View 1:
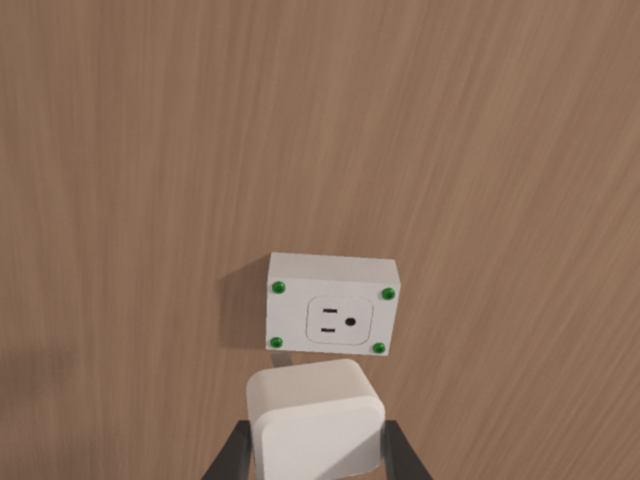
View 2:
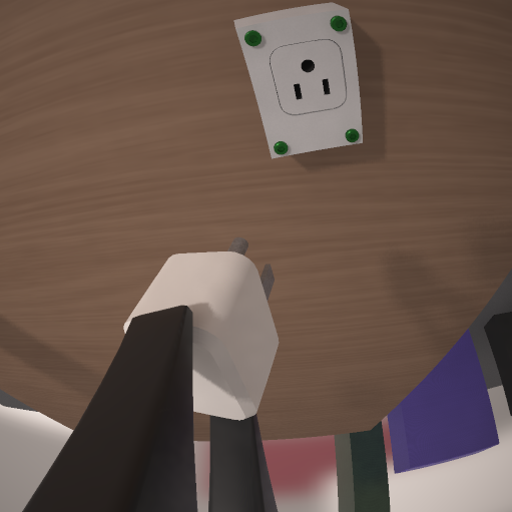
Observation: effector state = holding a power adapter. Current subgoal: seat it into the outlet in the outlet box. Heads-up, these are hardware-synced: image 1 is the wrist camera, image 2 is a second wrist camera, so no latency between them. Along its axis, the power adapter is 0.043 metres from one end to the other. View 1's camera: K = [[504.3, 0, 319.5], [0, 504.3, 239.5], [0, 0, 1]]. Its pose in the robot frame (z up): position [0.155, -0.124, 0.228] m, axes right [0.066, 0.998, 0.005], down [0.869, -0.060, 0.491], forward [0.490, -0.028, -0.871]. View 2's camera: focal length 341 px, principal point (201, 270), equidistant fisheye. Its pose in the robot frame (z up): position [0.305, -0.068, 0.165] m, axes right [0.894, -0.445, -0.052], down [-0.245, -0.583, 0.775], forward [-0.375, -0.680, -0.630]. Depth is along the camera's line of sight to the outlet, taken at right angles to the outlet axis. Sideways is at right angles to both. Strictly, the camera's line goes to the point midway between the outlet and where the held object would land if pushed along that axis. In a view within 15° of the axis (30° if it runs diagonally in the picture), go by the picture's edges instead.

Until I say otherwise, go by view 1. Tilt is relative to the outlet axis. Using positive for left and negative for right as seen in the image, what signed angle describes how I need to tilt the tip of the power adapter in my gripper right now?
-13°
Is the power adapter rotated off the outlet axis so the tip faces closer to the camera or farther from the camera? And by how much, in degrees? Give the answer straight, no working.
farther, 15 deg
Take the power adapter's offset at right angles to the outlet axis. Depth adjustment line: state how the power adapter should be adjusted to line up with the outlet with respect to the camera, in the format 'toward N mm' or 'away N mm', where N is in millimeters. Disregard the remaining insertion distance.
away 38.7 mm
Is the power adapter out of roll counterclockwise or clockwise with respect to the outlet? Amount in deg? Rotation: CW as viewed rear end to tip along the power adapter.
counterclockwise, 4 deg
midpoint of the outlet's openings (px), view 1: (339, 321)
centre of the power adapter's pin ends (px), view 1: (294, 369)
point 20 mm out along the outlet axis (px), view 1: (340, 347)
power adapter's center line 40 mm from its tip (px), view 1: (320, 439)
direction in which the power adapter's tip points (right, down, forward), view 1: [-0.22, -0.24, 0.95]
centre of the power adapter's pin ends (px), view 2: (246, 258)
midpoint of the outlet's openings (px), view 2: (310, 78)
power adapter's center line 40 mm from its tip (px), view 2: (195, 370)
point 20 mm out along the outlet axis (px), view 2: (321, 95)
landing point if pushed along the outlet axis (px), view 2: (239, 137)
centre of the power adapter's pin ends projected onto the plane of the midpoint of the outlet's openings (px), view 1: (301, 257)
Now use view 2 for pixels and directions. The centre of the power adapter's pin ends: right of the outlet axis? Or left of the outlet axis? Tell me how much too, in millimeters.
left, 38.2 mm
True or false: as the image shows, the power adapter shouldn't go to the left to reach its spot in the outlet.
True
